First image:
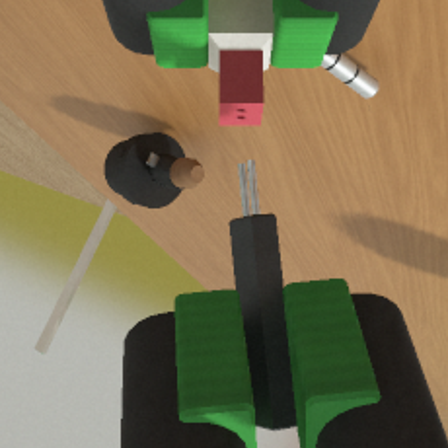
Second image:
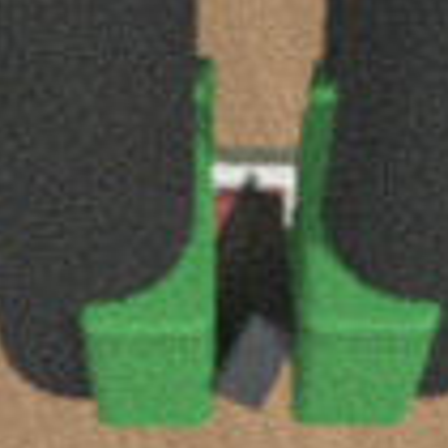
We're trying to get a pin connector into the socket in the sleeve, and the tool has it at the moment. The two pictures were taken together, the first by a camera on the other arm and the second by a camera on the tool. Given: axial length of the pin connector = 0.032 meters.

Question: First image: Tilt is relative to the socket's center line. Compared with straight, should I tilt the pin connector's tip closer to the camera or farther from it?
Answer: Farther from the camera.
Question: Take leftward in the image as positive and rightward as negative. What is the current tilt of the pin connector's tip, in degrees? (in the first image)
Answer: 5°
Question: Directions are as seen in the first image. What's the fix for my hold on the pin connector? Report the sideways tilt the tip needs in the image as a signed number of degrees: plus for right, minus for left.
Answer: 5°
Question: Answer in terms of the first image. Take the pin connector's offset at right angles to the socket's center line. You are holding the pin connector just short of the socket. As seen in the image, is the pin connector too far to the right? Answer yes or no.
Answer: Yes
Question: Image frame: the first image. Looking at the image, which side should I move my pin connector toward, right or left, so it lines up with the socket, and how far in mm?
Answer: Left, 0.7 mm
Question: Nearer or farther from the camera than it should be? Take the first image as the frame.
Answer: nearer
